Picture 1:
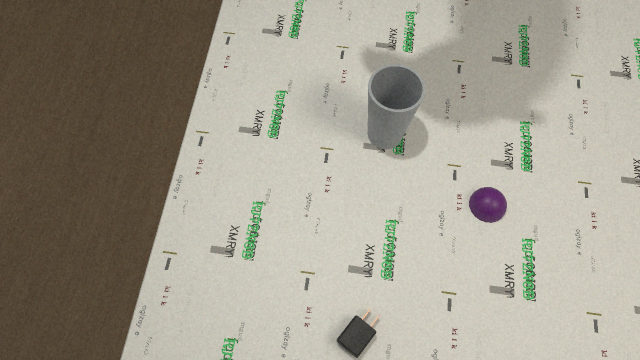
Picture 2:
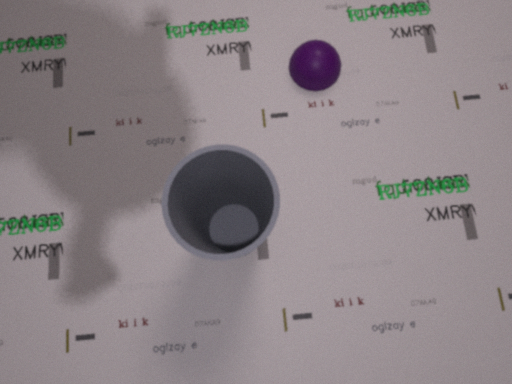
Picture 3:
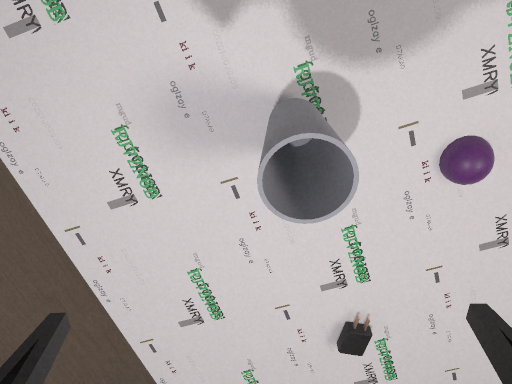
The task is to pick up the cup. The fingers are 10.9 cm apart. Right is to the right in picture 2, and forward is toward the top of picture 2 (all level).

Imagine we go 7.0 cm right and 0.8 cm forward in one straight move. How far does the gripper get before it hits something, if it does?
All the way
